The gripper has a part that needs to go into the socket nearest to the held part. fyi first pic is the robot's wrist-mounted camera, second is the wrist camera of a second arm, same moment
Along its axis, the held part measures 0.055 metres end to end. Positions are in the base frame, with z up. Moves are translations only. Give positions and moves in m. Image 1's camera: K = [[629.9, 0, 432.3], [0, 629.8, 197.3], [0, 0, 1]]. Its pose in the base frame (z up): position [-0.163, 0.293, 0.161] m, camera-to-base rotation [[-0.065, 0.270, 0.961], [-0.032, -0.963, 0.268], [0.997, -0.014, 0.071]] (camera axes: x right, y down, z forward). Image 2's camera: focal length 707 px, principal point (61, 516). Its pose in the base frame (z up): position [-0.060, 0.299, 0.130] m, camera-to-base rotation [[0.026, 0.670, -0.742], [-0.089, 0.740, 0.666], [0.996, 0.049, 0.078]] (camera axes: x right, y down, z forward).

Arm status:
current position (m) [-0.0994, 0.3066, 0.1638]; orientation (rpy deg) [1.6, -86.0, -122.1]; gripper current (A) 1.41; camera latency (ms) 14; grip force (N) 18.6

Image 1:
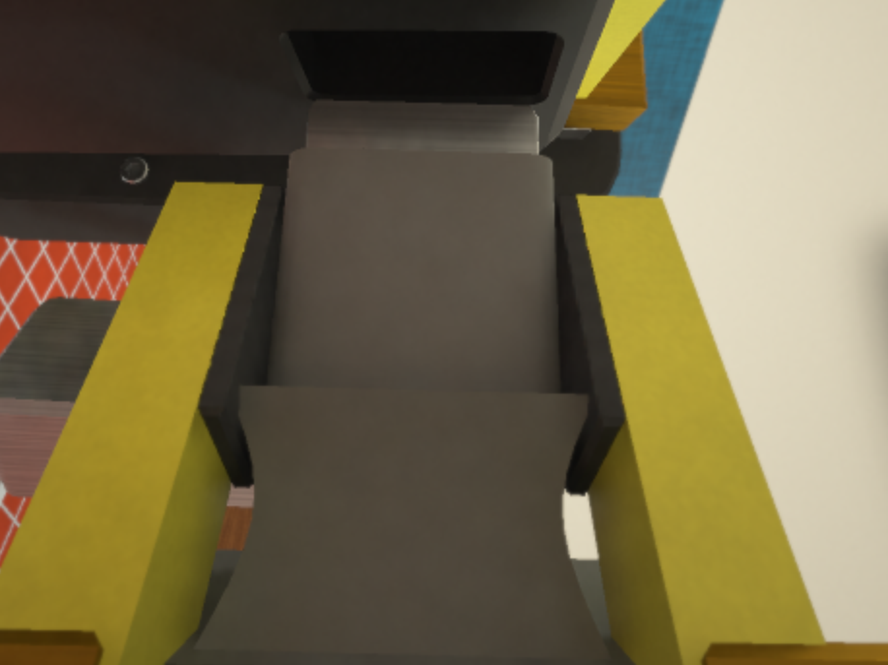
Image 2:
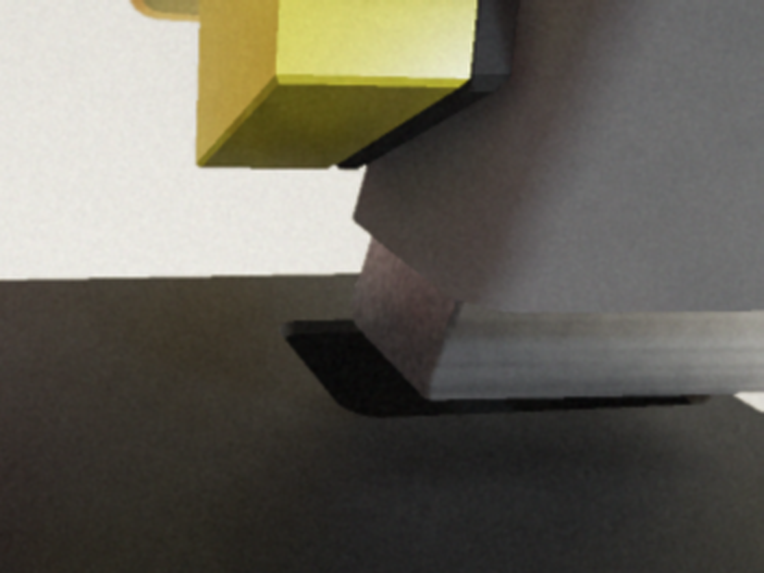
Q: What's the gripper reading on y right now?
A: 0.3066
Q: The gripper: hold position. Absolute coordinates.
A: [-0.0994, 0.3066, 0.1638]
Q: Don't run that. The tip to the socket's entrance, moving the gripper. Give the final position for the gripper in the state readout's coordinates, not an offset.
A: [-0.1050, 0.3101, 0.1636]
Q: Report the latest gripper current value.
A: 1.41 A
